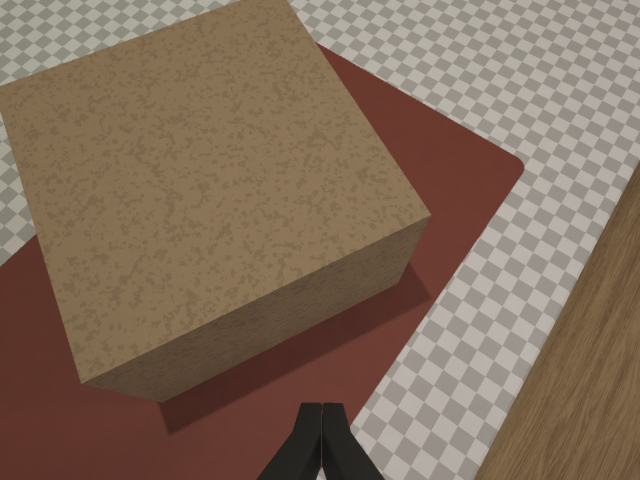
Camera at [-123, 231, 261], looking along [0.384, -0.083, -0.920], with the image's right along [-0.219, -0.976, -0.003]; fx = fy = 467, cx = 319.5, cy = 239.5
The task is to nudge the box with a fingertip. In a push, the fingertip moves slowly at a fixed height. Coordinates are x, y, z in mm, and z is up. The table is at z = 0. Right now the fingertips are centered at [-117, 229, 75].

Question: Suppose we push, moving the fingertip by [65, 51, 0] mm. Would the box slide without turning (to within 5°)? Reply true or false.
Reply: false
